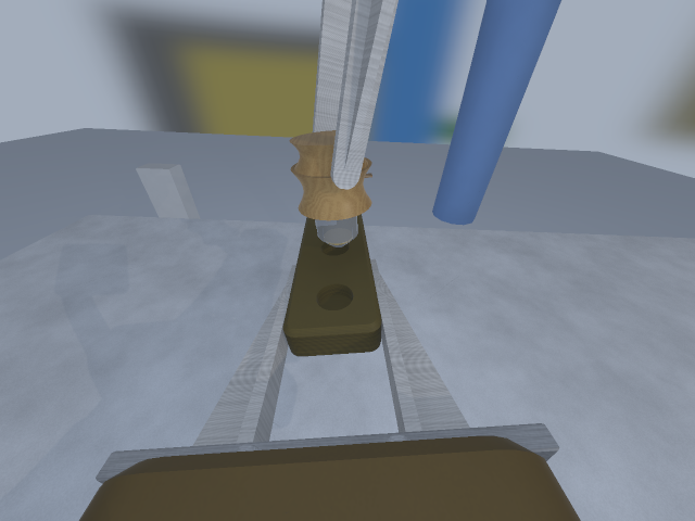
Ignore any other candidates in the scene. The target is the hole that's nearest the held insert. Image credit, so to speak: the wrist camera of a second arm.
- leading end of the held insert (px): (338, 244)
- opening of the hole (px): (335, 247)
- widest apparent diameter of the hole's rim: 28 px
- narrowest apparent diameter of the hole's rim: 16 px
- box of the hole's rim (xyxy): [320, 239, 349, 255]
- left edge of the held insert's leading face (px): (333, 245)
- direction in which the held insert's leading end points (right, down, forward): [0.06, 0.79, 0.60]
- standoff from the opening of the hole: 3.8 mm
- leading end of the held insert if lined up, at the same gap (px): (334, 242)
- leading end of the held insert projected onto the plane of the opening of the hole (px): (339, 249)
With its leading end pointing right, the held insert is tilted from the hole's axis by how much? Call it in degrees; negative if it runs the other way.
0.0
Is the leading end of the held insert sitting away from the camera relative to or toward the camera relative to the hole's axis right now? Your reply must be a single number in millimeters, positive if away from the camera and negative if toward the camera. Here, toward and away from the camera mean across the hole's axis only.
-3.1
